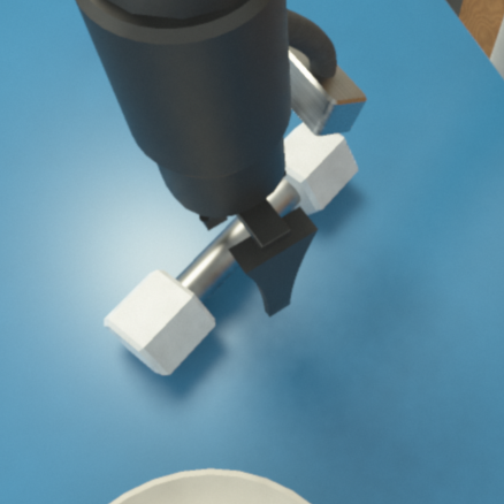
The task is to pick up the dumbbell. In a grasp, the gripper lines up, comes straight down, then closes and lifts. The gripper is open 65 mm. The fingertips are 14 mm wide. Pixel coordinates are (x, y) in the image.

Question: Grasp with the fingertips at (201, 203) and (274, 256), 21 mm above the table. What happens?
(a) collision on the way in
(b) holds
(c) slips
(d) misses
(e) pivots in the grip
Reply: b
